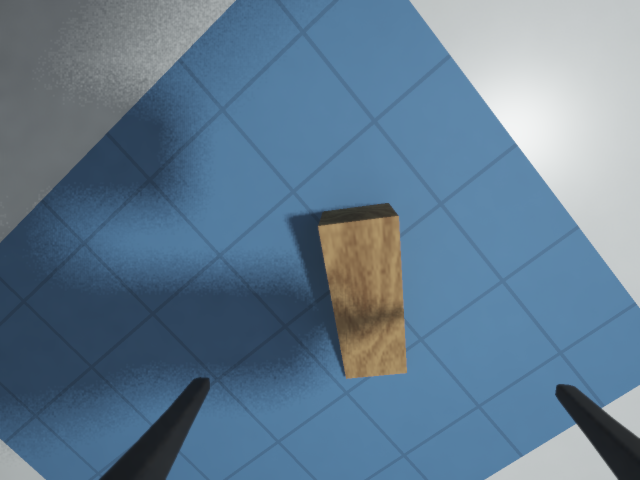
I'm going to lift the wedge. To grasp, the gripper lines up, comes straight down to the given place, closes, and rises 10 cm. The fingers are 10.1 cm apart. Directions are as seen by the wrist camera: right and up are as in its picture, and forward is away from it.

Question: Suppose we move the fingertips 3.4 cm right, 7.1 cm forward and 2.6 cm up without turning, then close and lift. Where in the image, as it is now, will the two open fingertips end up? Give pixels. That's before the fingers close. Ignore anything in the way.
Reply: (321, 276) and (539, 277)

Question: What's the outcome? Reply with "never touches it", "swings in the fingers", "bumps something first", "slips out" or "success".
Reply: success

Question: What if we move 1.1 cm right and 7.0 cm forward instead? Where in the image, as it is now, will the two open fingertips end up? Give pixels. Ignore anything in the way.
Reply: (273, 331) and (491, 333)
